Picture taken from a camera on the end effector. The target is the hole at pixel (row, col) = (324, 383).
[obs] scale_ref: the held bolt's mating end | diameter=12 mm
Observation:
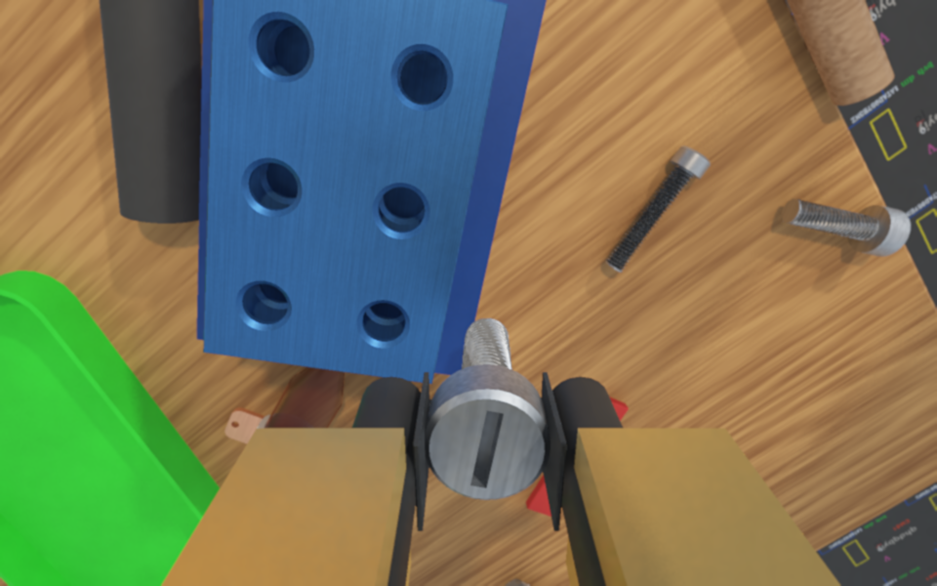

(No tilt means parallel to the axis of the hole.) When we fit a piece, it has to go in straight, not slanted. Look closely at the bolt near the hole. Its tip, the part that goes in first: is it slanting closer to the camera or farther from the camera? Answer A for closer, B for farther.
B

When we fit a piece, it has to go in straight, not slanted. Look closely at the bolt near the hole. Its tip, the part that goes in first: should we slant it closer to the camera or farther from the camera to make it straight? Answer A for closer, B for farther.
A

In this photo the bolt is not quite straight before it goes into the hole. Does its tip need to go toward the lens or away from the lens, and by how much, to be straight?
Toward the lens, 4°

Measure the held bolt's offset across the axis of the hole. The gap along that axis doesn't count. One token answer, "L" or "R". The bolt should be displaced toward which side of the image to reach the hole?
L

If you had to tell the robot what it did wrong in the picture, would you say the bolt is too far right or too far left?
I'd say it's too far right.

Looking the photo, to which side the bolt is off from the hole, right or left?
Right

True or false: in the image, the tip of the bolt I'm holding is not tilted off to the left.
True

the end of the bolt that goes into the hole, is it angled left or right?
right

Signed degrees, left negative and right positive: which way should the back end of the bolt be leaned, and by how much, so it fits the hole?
+6°

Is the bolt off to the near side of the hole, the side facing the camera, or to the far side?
near

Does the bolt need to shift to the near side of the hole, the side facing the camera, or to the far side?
far
